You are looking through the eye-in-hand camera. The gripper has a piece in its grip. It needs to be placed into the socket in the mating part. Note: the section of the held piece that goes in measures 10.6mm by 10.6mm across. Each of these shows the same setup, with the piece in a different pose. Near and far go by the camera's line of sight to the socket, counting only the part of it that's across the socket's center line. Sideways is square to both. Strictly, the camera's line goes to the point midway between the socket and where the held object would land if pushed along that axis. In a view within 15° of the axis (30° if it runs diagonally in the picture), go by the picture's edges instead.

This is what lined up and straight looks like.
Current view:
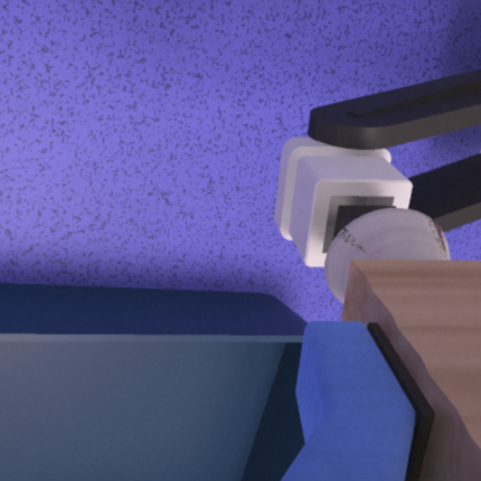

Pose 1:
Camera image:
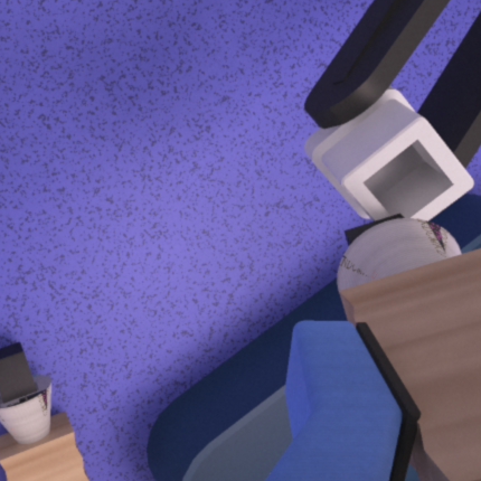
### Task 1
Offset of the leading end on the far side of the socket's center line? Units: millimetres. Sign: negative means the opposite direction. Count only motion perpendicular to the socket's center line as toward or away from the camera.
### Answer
+5.5

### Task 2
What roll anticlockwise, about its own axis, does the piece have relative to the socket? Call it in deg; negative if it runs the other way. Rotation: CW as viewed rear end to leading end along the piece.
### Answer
-23

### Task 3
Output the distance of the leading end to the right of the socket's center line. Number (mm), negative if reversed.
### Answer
-11.6
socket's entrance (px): x=408, y=183
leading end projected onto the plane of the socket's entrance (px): x=375, y=242
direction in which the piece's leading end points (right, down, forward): [0.06, -0.35, 0.93]
